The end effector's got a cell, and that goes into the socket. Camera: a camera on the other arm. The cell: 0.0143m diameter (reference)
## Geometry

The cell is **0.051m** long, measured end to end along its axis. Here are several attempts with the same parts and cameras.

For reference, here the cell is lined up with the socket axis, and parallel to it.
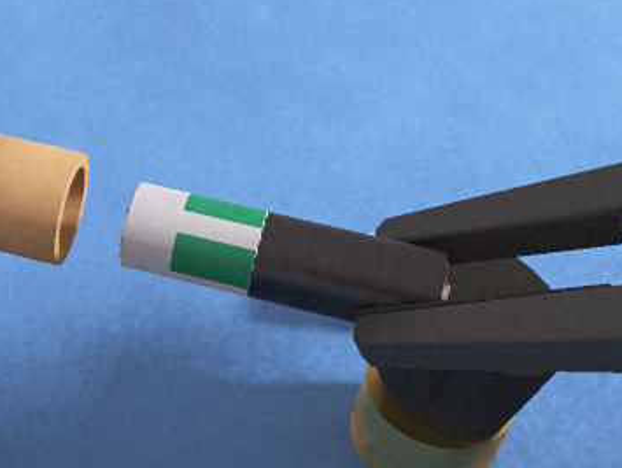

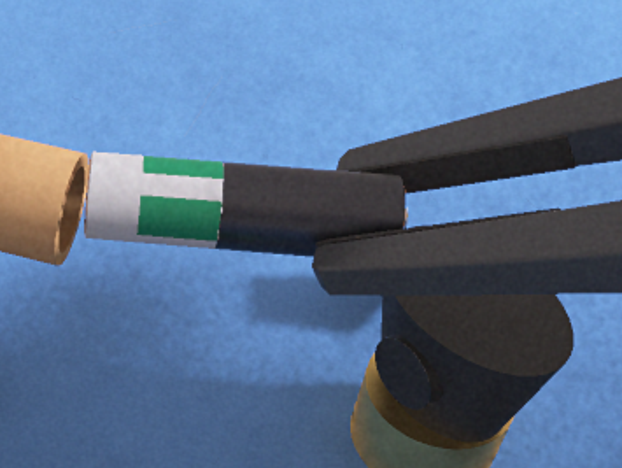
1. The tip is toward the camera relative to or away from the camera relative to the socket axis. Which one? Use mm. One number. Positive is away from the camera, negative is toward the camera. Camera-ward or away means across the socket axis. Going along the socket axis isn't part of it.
-3.1

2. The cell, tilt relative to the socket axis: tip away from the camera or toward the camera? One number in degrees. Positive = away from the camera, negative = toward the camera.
-9

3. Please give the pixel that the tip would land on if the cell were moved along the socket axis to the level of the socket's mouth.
(72, 191)

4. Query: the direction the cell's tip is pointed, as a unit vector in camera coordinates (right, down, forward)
[-0.99, -0.08, 0.09]

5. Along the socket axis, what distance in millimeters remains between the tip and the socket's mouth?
2.5 mm

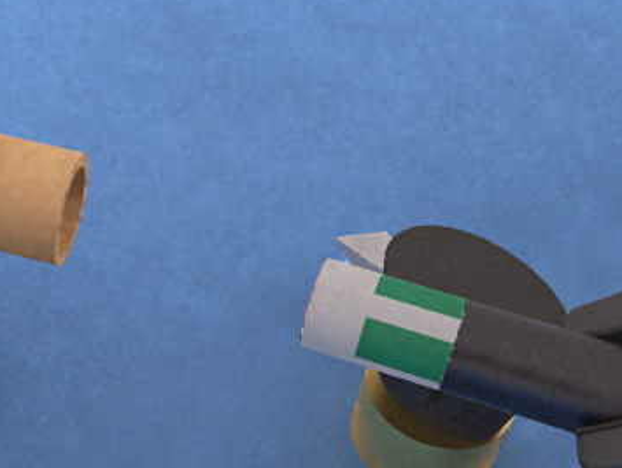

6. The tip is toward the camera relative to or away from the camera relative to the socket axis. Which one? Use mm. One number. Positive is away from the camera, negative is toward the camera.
-7.1

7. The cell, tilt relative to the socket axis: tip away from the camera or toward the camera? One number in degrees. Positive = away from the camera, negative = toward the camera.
4

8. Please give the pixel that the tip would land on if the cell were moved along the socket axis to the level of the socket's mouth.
(56, 238)

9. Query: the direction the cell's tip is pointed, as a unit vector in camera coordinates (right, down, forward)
[-0.91, -0.29, 0.31]

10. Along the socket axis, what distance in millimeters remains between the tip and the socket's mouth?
41.6 mm

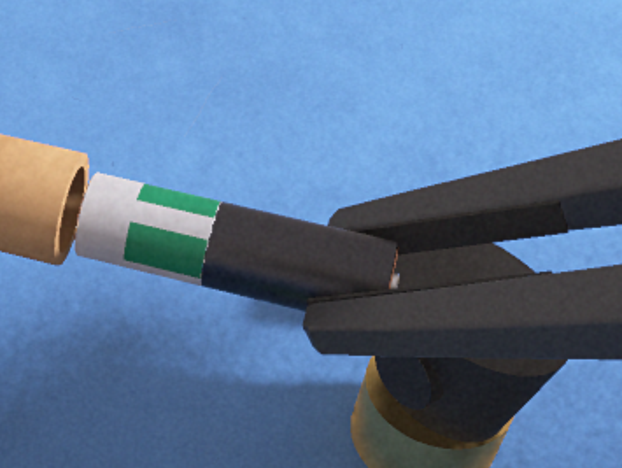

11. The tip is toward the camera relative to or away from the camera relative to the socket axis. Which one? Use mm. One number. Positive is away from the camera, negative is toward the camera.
0.1

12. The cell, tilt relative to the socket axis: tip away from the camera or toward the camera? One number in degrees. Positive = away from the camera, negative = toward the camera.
0

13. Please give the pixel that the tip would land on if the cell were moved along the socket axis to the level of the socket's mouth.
(72, 210)

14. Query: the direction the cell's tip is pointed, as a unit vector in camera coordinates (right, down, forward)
[-0.94, -0.24, 0.23]

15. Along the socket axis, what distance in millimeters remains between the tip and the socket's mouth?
2.3 mm
